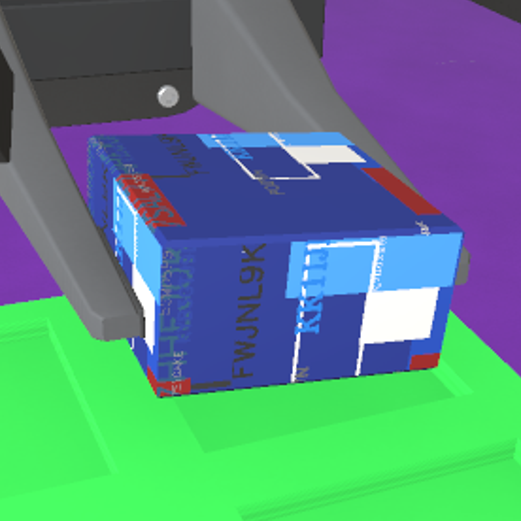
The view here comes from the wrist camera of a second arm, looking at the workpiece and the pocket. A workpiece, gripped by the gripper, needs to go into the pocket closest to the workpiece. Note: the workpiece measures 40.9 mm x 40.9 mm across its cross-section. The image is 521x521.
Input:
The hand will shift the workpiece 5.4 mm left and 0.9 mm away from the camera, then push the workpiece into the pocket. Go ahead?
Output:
No. That move goes the wrong way. Tilt the workpiece's tail end 4 degrees left and 4 degrees towards the camera, pivoting on its leading end. Move the workpiece 5.4 mm right and 0.9 mm away from the camera. Then slide it straight in.
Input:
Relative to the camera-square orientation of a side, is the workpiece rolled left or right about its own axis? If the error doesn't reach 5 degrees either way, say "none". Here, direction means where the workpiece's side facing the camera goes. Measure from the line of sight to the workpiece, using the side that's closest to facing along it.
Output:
right
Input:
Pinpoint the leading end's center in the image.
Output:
(253, 317)
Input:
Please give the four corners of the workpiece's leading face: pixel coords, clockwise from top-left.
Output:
(93, 271), (322, 257), (430, 369), (160, 398)
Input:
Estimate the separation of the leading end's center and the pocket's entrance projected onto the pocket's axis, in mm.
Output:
5.4 mm
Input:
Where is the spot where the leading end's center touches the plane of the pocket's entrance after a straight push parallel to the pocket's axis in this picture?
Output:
(252, 348)
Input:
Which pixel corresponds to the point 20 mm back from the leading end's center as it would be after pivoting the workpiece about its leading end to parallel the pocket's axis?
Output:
(255, 192)
